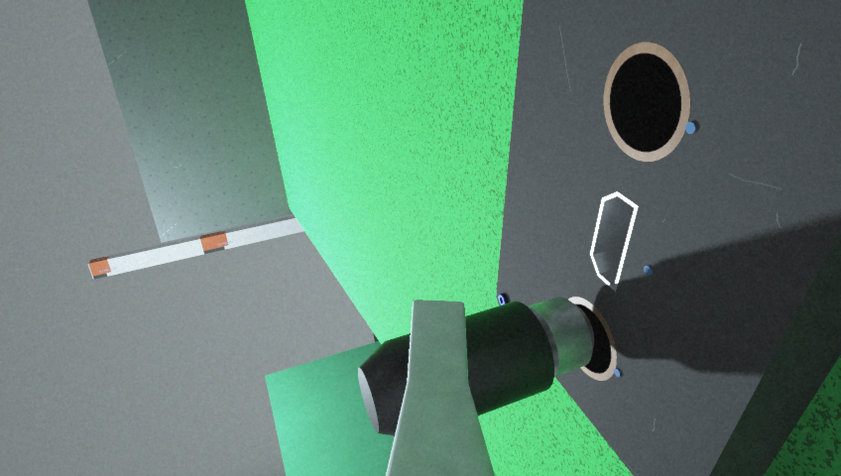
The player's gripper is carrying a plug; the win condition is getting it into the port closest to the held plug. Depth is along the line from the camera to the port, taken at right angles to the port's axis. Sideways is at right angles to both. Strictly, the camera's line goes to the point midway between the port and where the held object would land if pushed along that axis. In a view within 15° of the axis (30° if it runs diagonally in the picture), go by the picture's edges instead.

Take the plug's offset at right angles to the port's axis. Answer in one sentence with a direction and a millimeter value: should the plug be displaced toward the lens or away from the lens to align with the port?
It should be displaced 5 mm away from the lens.
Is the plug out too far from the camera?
No
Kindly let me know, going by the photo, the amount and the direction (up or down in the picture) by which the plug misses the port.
Up, 3 mm
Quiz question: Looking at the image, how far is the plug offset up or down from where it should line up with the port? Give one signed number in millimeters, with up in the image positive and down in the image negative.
+3 mm
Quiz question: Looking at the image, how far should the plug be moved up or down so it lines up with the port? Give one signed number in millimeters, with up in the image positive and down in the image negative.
-3 mm
